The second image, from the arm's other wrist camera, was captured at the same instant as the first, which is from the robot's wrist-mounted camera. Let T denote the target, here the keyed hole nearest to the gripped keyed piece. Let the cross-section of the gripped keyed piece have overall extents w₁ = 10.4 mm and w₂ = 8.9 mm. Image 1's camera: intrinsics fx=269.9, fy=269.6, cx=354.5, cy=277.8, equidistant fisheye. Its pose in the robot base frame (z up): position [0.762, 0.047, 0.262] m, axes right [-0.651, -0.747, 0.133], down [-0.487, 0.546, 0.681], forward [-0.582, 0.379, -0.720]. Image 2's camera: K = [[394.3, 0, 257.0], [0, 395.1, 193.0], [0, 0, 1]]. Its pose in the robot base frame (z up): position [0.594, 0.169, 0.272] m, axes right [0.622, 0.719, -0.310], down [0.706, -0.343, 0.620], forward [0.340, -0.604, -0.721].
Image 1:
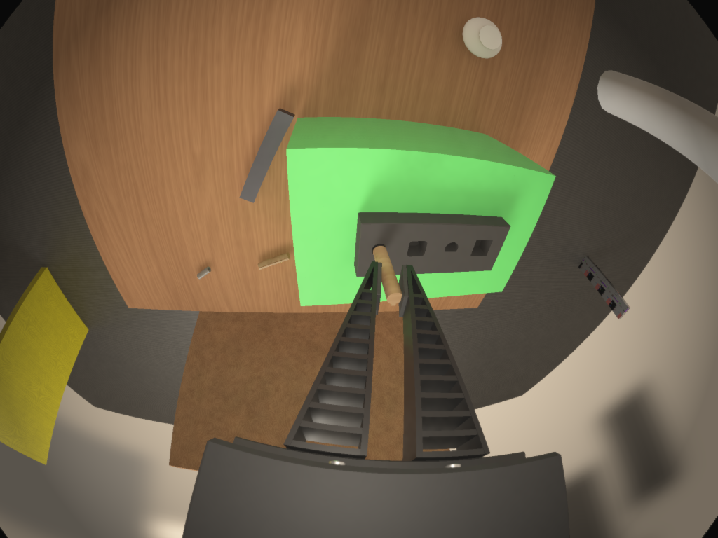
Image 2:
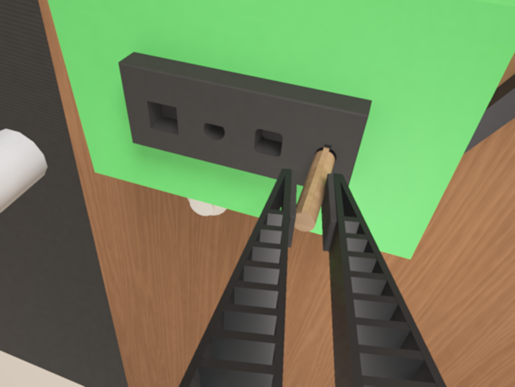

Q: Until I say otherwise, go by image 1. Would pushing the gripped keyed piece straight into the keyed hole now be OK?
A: Yes. It's lined up and straight, so push it straight in.
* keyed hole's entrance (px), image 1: (379, 249)
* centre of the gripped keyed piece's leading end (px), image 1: (379, 251)
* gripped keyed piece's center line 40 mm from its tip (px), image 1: (394, 297)
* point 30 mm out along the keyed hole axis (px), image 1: (389, 281)
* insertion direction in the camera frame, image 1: [-0.13, -0.68, 0.72]
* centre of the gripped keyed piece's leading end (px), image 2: (324, 159)
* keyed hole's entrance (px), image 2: (325, 156)
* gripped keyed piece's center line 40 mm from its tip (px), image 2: (303, 220)
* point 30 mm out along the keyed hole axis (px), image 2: (310, 199)
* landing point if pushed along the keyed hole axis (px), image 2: (325, 156)
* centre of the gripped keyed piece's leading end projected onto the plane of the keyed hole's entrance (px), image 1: (379, 249)
